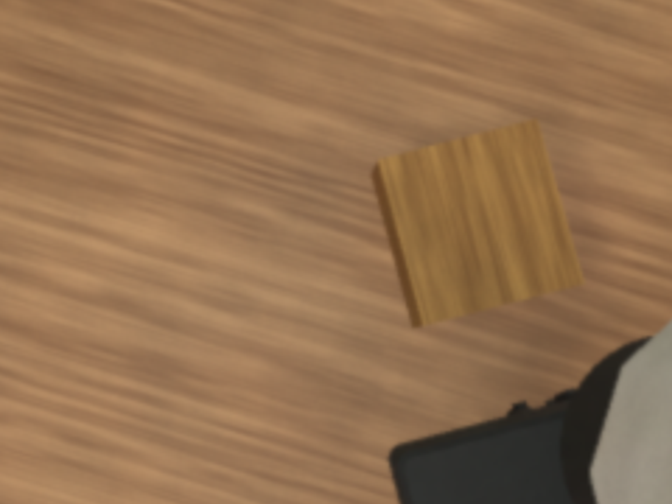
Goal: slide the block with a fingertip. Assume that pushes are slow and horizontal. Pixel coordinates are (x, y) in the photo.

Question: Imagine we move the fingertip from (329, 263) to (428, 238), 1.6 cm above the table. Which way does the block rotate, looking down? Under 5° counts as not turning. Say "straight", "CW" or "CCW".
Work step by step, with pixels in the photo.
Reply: In the photo, it goes mostly right.
The center of mass is at (472, 226).
The push's line passes through the center of mass.
Pushing right, through the center of mass, slides it with almost no turn.
Answer: straight
